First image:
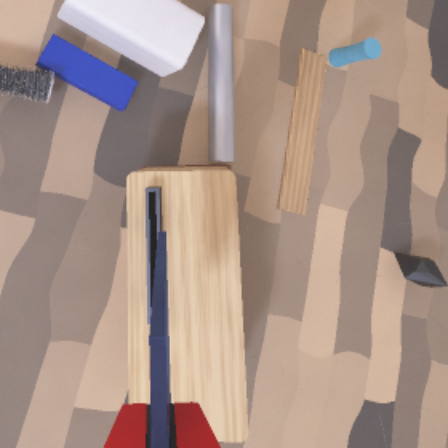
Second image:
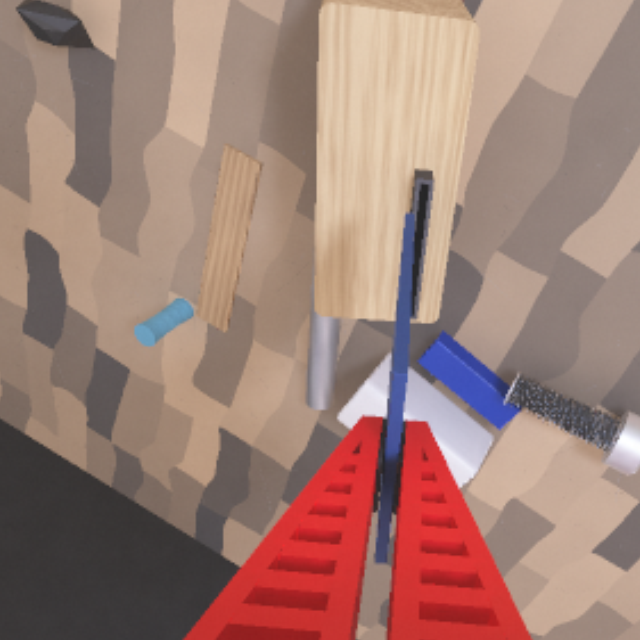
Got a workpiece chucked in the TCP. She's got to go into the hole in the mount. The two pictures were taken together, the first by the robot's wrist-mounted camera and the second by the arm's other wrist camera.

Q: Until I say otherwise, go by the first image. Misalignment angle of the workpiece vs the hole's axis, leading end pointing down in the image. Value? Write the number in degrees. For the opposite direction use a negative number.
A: -2

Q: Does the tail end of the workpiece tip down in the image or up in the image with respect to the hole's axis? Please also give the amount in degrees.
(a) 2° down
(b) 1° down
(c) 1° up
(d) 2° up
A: a

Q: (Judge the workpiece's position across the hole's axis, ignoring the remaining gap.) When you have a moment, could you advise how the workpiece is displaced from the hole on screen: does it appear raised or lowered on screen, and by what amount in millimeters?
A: Lowered, 7.8 mm

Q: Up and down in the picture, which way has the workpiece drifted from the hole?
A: Down

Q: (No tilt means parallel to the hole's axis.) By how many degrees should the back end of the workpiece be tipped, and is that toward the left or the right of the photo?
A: 4°, toward the left.

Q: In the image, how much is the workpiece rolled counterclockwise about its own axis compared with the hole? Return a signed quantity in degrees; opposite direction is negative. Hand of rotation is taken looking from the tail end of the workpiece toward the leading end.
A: 0
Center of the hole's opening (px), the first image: (153,254)
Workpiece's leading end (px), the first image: (164,313)
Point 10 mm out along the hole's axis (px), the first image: (150,260)
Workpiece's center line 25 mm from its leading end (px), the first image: (163,352)
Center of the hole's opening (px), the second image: (416,254)
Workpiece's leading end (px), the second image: (401,296)
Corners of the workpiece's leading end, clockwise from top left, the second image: (405,212), (414,213), (398,369), (390,368)
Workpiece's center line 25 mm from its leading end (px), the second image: (398,342)
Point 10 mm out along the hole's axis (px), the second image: (418,268)
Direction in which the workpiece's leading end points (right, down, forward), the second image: [-0.01, -0.59, 0.81]
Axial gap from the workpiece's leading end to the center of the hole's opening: 42.8 mm
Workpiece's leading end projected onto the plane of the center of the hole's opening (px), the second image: (396,230)
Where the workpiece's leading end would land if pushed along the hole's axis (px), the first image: (173,276)
